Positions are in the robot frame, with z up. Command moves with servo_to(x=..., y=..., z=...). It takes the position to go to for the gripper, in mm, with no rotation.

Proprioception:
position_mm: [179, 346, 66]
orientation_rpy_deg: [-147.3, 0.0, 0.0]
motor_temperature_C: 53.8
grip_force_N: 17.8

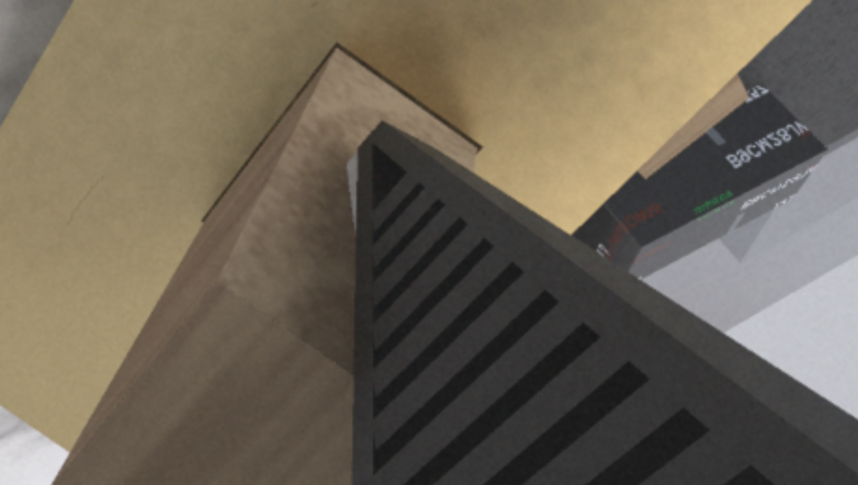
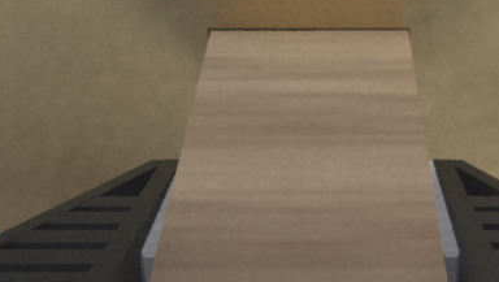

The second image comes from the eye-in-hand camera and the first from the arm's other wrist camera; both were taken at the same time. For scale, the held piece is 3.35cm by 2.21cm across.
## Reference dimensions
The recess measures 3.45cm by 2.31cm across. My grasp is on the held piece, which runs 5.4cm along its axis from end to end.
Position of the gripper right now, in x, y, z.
[179, 346, 66]
